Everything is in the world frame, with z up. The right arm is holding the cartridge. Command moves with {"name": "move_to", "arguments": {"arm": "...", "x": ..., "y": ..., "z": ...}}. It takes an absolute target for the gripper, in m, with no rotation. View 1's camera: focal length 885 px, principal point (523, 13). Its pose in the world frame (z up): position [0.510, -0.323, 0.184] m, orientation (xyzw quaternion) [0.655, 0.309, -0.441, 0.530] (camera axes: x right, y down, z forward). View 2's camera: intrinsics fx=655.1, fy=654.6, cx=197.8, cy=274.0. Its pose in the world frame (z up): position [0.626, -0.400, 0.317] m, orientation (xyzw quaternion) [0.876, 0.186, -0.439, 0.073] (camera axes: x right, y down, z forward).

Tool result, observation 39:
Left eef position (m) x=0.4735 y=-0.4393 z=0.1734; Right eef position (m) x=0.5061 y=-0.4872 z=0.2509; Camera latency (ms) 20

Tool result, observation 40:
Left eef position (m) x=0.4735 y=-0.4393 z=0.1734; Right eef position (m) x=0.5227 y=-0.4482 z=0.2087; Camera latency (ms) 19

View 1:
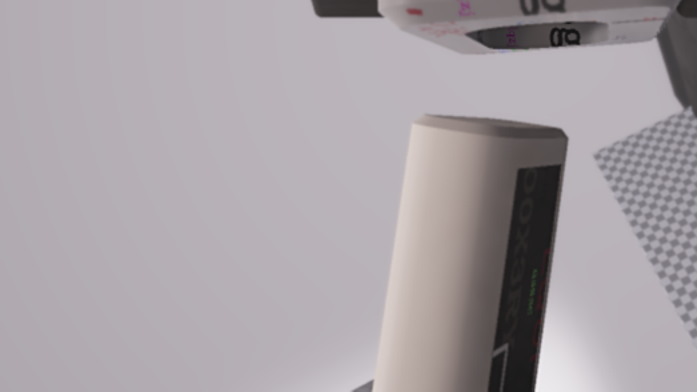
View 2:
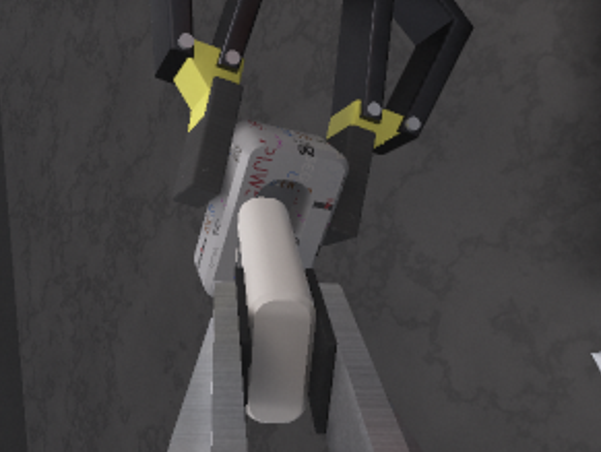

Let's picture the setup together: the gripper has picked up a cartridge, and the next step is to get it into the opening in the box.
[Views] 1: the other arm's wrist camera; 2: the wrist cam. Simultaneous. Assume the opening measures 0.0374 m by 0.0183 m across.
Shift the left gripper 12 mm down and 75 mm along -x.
{"name": "move_to", "arguments": {"arm": "left", "x": 0.3985, "y": -0.4393, "z": 0.1614}}
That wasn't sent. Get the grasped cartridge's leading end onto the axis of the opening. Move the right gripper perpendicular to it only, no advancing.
{"name": "move_to", "arguments": {"arm": "right", "x": 0.5253, "y": -0.4477, "z": 0.2022}}
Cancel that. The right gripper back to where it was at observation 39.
{"name": "move_to", "arguments": {"arm": "right", "x": 0.5061, "y": -0.4872, "z": 0.2509}}
